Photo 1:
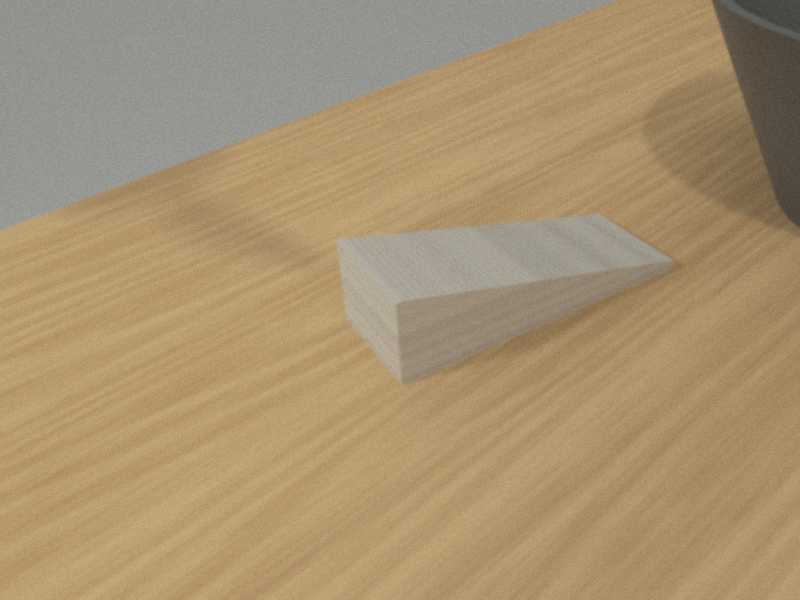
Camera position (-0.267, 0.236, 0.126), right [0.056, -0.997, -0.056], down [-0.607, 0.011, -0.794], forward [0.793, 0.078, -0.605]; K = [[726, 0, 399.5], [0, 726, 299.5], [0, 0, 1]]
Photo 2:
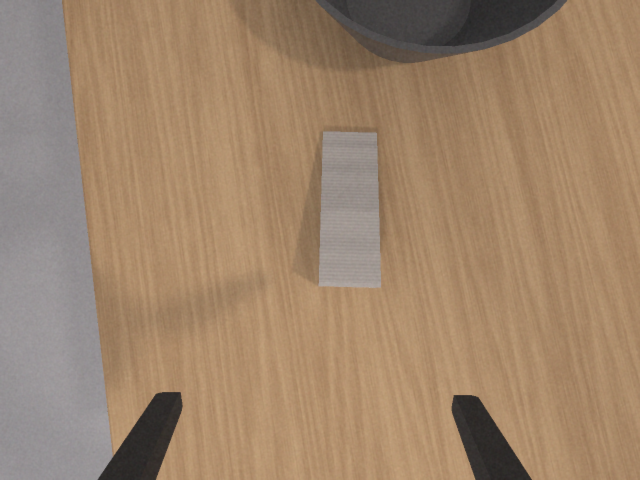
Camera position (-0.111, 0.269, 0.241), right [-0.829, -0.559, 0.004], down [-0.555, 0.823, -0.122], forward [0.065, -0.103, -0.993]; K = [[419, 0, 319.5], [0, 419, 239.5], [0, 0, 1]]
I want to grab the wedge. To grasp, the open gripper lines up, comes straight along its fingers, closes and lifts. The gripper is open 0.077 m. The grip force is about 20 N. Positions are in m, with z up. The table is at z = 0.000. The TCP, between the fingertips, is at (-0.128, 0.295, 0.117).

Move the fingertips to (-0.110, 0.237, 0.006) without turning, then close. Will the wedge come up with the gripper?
Yes

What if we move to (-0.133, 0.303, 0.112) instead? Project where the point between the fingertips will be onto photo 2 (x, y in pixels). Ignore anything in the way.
(316, 428)

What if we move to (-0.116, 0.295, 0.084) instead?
(291, 358)

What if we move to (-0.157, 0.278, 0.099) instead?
(420, 394)

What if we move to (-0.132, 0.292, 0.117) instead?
(335, 399)

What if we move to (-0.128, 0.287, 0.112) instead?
(331, 373)

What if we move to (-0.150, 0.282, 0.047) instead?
(374, 362)

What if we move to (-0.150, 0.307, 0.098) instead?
(352, 455)
